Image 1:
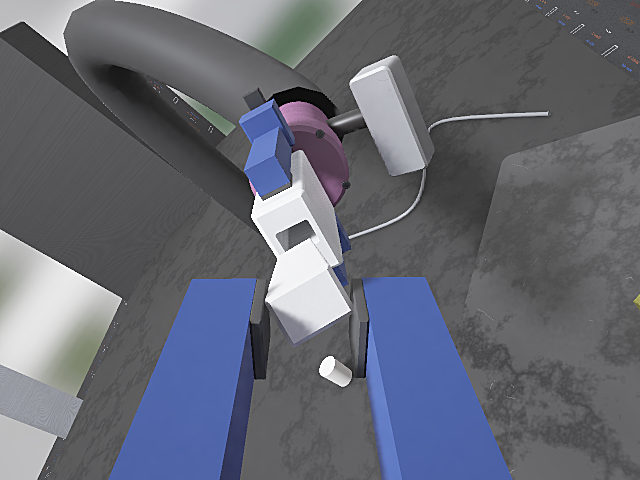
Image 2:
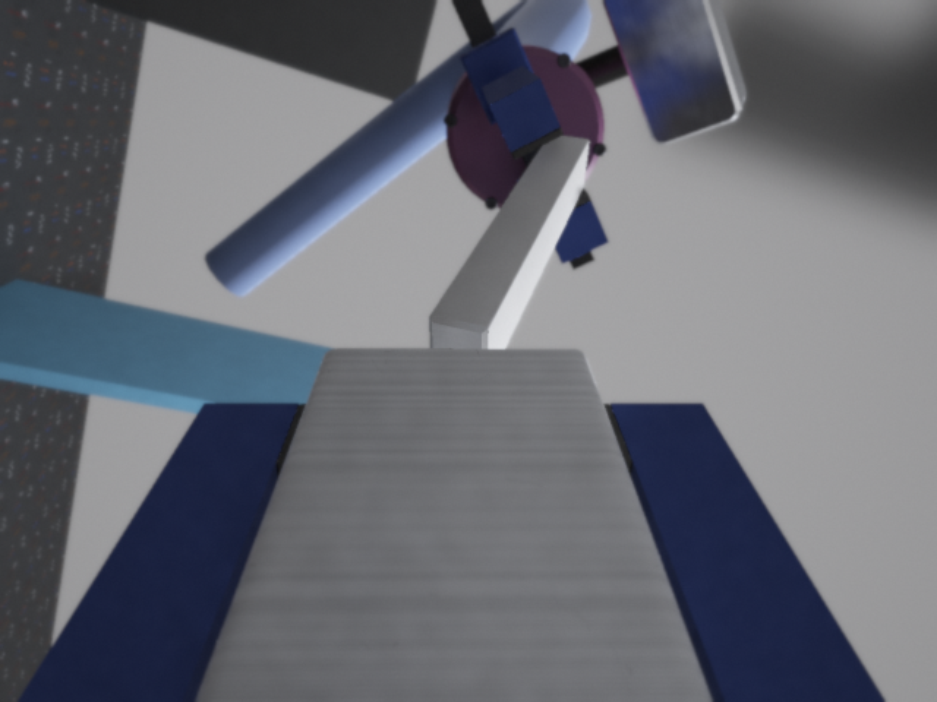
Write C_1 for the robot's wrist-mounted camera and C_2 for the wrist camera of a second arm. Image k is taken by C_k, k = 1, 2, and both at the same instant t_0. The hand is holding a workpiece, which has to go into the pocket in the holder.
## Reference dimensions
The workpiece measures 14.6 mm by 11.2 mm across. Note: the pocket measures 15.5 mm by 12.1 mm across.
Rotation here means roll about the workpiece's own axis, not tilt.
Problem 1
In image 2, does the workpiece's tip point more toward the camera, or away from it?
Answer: toward

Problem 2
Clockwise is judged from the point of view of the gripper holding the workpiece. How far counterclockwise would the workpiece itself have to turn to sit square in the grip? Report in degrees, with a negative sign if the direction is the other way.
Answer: -30

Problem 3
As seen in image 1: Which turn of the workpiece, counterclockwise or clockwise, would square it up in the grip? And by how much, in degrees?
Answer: clockwise, 30 deg
